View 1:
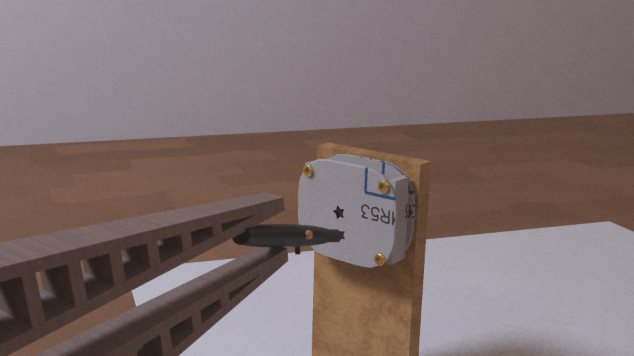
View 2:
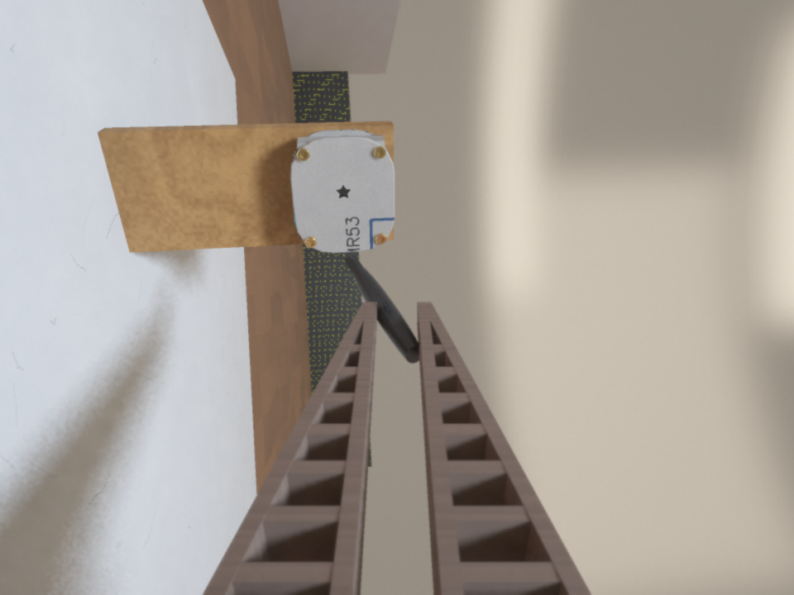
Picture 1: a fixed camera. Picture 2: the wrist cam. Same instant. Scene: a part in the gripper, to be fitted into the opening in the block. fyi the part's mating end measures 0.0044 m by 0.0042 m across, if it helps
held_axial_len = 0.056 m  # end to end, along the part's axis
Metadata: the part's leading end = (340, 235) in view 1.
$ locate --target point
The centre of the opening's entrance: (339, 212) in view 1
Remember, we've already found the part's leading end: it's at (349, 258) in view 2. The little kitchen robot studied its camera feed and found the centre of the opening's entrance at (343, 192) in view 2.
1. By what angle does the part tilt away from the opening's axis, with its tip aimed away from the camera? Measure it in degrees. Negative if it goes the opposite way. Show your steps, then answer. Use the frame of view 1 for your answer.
If it were straight, the part would be seen about 40° from end-on
It's seen about 29° from end-on
Its tail end leans 40 - 29 = 11° closer to the camera, so its tip points farther from the camera
So: +11
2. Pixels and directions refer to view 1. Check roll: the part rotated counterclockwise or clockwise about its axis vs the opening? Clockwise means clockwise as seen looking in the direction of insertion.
counterclockwise
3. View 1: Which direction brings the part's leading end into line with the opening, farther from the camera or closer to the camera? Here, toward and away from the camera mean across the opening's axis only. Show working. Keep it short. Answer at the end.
View 1: tip at (340, 235), opening at (339, 212)
View 2: tip at (349, 258), opening at (343, 192)
Let g be the gap along the axis, d the offset away from view 1's camera, and s the offset downward in view 1
s ≈ 7.9 mm
In view 1 it looks 2.3 mm out along the axis: 0.63 g + 0.78 d - 0.02 s = 2.3
In view 2 it looks 23.1 mm out along the axis: 0.31 g - 0.86 d + 0.4 s = 23.1
Solving: g = 22.5 mm, d = -15.1 mm
So: farther
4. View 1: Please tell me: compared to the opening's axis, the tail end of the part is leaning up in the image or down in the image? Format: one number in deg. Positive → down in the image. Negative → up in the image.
-11
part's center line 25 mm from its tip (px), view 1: (301, 235)
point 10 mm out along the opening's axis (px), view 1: (322, 218)
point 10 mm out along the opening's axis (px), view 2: (344, 201)
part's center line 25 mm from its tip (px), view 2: (374, 295)
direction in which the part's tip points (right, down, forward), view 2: [-0.38, -0.53, 0.76]
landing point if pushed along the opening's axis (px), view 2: (346, 234)
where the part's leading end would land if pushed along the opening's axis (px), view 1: (376, 220)
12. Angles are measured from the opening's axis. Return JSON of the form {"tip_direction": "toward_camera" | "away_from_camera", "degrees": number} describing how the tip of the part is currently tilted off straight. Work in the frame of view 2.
{"tip_direction": "toward_camera", "degrees": 6}
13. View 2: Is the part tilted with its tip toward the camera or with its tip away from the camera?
It's tilted 6° with its tip toward the camera.
